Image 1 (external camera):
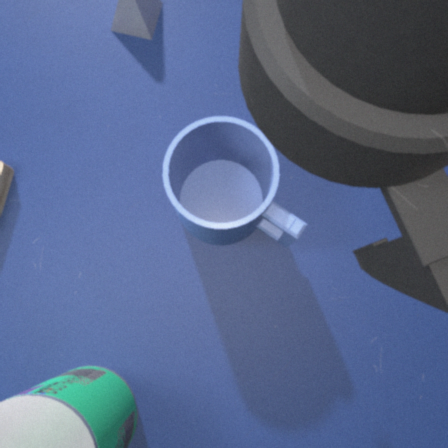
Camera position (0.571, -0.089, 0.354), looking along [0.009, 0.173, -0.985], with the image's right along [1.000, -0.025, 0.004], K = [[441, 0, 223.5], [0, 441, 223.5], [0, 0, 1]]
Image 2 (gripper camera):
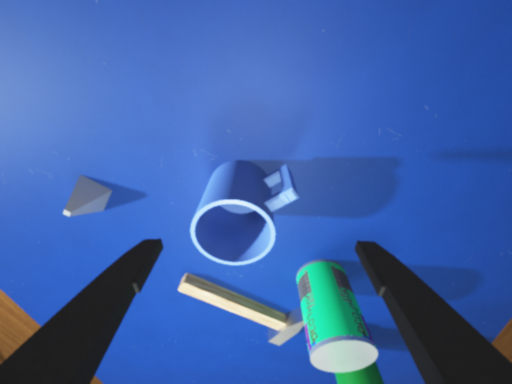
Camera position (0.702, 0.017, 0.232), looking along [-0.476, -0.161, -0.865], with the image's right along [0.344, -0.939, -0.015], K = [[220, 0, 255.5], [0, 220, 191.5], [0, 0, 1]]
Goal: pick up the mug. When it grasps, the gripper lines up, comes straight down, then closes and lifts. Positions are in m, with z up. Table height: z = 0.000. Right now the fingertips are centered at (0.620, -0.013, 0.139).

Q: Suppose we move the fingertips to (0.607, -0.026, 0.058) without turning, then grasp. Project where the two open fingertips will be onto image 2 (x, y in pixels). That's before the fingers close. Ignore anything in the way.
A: (208, 194) and (326, 195)

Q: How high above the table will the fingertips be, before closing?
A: 0.058 m

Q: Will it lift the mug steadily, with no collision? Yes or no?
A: No
